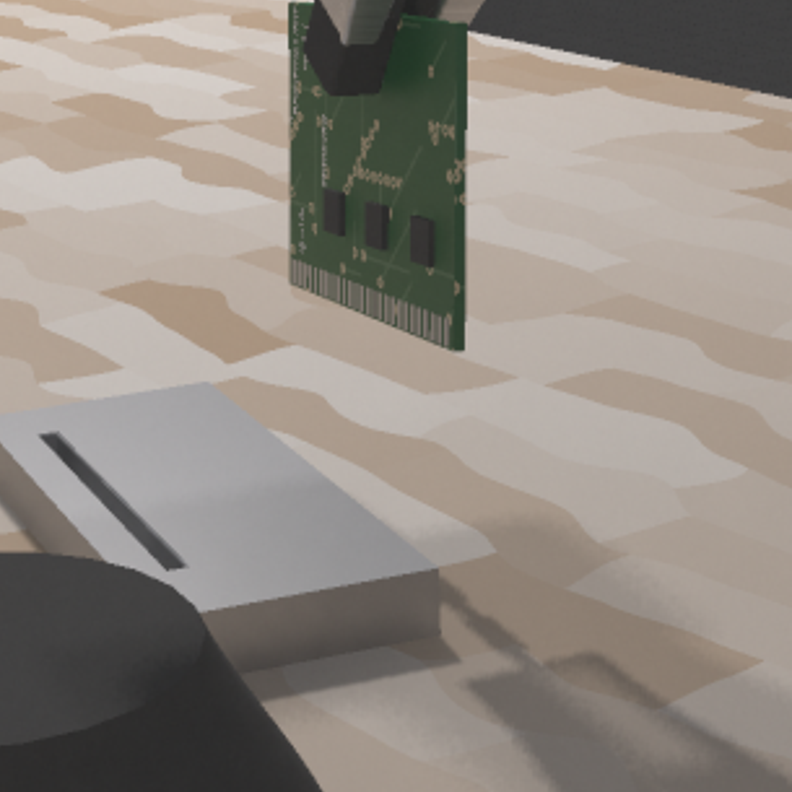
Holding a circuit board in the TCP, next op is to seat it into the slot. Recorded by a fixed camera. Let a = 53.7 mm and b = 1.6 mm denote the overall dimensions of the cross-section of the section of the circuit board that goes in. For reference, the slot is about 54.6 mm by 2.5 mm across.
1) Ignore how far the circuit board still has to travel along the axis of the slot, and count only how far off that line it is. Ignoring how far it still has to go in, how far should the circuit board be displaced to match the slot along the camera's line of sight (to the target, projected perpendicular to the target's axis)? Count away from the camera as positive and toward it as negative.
-11.0 mm
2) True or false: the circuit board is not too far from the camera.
False
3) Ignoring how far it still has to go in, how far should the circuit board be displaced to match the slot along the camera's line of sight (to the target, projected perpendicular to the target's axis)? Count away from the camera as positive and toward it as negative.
-11.0 mm
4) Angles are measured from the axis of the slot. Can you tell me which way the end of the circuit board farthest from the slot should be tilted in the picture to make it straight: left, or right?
Left
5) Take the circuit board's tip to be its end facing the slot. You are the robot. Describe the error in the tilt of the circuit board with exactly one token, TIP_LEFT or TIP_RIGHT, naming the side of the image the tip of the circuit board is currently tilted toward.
TIP_LEFT
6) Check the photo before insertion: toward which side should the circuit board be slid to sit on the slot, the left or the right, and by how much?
The left, 36.1 mm
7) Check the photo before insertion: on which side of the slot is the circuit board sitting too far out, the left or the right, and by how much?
The right, 36.1 mm
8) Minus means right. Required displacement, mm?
36.1 mm
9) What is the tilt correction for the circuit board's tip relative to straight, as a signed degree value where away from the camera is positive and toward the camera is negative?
+6°
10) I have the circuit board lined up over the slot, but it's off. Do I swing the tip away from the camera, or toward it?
Away from the camera.
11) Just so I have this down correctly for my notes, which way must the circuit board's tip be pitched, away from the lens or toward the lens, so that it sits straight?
Away
